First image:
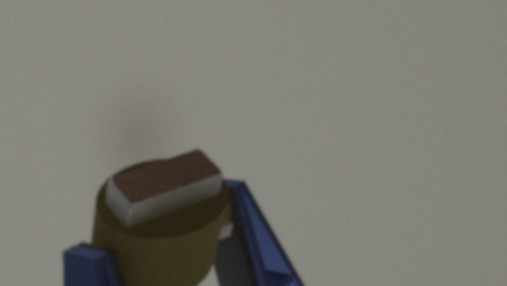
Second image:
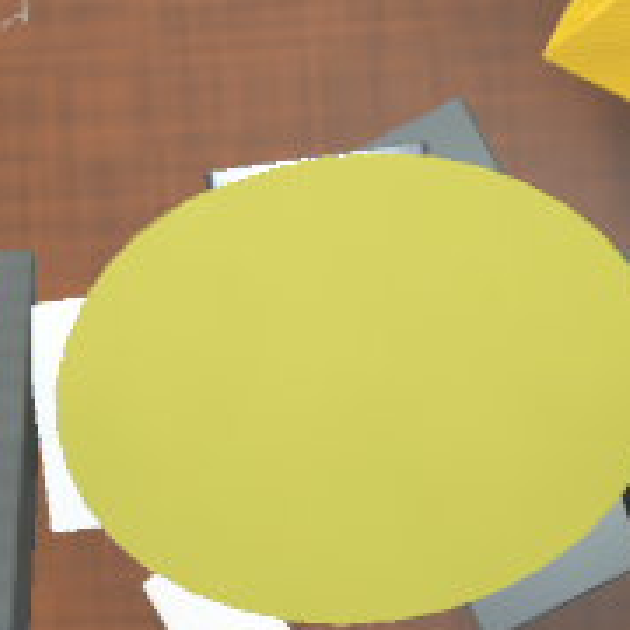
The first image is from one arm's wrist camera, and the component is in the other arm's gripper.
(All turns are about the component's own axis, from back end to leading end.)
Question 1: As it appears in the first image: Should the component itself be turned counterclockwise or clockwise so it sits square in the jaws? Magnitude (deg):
7.7 degrees counterclockwise
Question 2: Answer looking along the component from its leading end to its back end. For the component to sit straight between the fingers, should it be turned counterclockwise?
yes
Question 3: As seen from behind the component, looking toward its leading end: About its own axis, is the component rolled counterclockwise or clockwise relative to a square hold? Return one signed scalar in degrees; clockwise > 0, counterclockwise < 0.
-7.7
